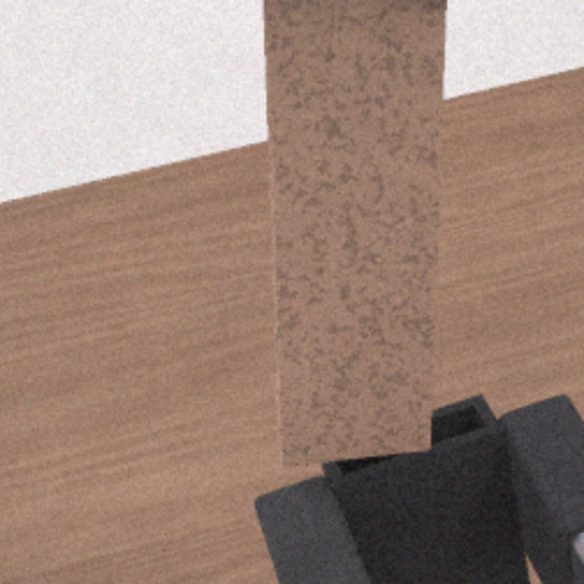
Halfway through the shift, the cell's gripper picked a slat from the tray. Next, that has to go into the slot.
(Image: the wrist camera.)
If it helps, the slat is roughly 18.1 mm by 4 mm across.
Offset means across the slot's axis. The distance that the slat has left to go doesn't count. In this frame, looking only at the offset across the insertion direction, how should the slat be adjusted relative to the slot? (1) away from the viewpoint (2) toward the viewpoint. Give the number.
1
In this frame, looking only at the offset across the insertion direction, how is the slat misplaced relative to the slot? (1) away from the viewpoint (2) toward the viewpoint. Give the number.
2
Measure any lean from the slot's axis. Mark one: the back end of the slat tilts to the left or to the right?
right
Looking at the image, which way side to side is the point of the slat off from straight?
Left
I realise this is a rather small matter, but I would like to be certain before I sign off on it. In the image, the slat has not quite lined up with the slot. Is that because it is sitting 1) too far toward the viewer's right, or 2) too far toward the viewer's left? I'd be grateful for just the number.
2
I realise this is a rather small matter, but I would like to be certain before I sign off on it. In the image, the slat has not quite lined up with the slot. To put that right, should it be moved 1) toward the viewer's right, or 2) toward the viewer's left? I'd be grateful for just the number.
1
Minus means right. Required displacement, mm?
-7.0 mm
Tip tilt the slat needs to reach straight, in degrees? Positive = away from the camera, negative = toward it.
+3°
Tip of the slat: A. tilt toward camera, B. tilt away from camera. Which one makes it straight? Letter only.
B
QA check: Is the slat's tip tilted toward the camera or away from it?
The tip is tilted 3° toward the camera.
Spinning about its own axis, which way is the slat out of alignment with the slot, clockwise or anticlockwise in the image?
It's out clockwise.
